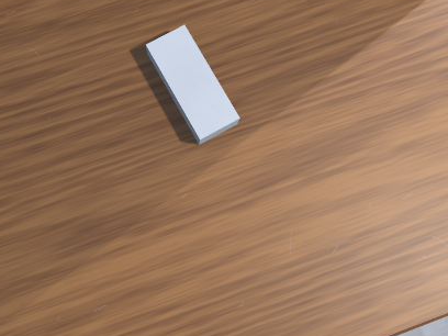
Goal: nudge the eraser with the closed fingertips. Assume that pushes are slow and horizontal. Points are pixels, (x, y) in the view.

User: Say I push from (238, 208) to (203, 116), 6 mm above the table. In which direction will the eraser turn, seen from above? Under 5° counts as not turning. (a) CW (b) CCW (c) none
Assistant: c
